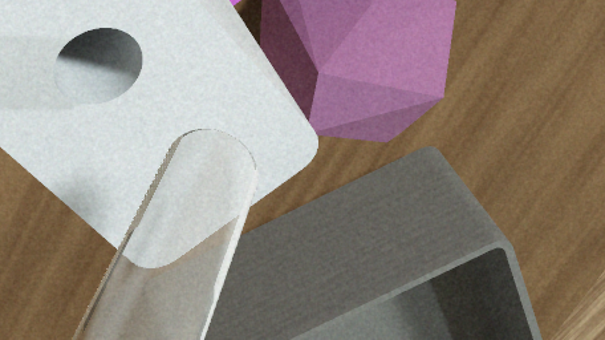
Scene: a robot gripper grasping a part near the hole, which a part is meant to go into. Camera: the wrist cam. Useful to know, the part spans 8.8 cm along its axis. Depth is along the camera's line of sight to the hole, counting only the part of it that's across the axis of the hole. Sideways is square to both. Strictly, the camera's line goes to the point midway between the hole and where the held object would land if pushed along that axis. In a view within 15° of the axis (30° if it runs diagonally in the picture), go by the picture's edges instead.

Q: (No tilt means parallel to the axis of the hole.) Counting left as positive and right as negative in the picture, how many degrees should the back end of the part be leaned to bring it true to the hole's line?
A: -23°
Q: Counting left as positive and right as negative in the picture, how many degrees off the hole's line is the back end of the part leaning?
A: 23°
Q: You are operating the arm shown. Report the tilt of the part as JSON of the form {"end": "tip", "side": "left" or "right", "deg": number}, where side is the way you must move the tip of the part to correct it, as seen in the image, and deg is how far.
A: {"end": "tip", "side": "left", "deg": 23}
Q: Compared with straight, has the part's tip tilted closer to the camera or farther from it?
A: Farther from the camera.
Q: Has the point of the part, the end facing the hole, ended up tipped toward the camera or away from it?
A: Away from it
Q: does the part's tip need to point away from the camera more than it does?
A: no
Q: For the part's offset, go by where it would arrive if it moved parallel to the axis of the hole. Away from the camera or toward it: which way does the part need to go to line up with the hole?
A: toward
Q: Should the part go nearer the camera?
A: Yes
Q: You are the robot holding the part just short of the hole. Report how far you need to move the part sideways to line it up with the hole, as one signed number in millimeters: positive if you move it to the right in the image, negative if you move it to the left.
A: -7.5 mm
